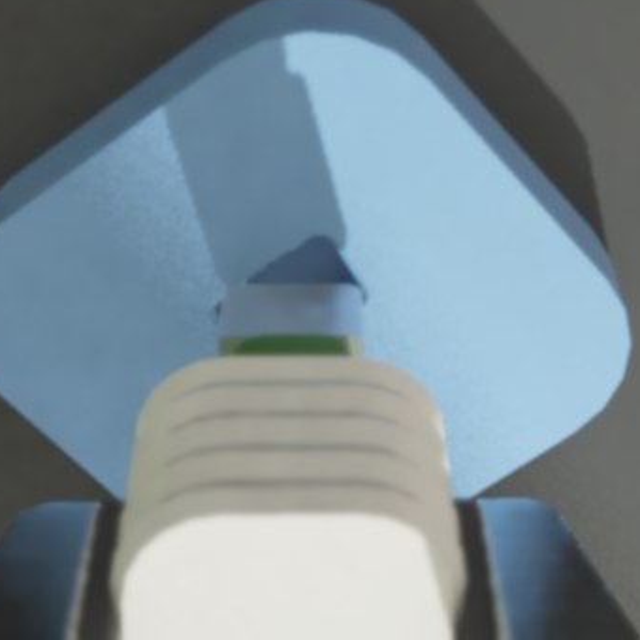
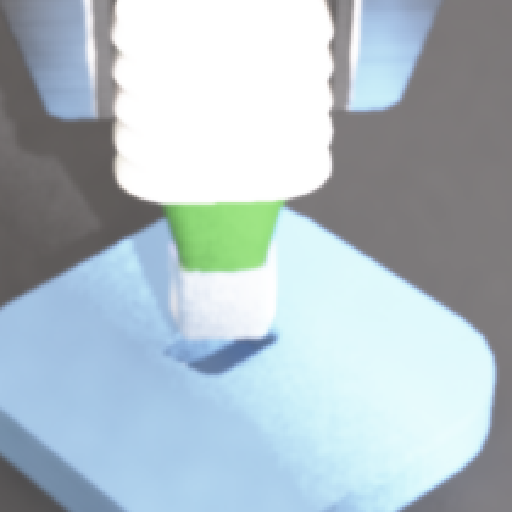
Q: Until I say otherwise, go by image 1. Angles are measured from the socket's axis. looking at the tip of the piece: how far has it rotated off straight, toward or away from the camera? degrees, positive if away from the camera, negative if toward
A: +8°

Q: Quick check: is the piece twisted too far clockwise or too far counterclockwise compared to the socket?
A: clockwise
